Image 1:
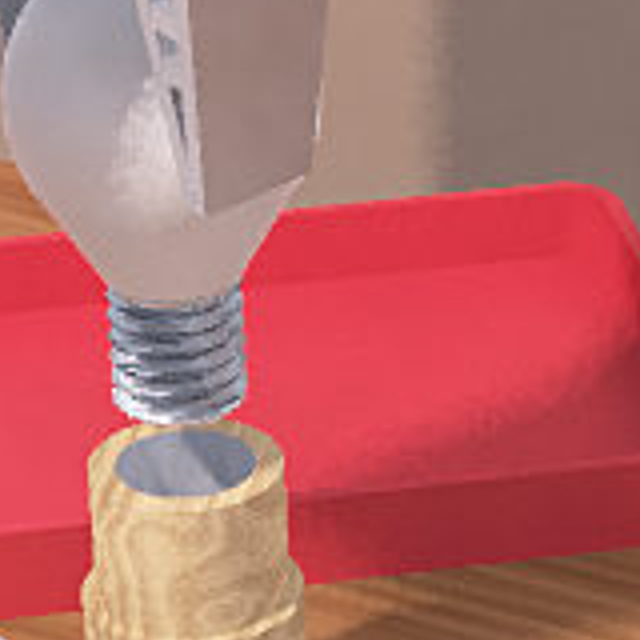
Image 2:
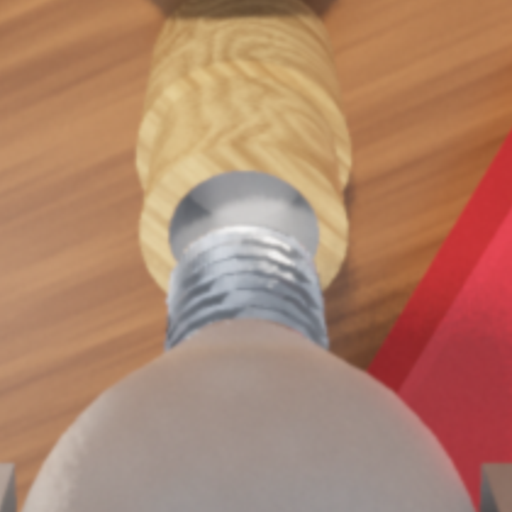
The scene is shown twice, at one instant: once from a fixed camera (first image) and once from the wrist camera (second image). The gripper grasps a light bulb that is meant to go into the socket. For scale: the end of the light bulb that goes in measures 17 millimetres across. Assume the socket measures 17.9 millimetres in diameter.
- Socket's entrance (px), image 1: (185, 463)
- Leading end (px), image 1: (181, 397)
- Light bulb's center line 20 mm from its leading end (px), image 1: (171, 247)
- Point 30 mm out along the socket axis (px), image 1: (172, 241)
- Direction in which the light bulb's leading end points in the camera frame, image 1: [0.02, 0.79, 0.62]
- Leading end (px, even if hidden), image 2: (245, 284)
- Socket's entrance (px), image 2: (243, 236)
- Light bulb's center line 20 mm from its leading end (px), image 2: (246, 416)
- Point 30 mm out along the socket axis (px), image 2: (243, 422)
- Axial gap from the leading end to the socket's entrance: 9.2 mm
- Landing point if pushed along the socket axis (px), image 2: (245, 236)
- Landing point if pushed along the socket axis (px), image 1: (185, 463)
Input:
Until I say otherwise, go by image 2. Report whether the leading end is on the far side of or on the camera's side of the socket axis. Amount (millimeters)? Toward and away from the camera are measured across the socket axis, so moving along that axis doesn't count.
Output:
0.0 mm
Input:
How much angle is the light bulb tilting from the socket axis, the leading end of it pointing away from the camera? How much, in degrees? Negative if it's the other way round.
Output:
0
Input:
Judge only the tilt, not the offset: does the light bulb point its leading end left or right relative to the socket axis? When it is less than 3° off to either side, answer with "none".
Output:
none
